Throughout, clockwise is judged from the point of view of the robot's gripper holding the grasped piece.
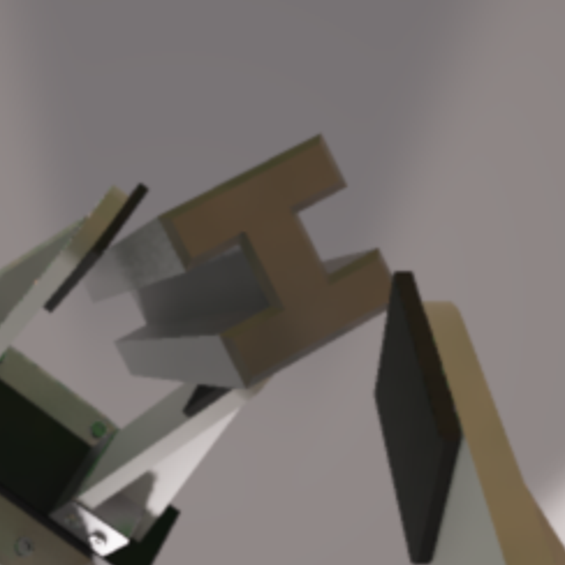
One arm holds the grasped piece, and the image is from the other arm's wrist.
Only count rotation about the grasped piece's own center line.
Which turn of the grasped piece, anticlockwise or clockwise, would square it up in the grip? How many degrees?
Clockwise, 25.2°
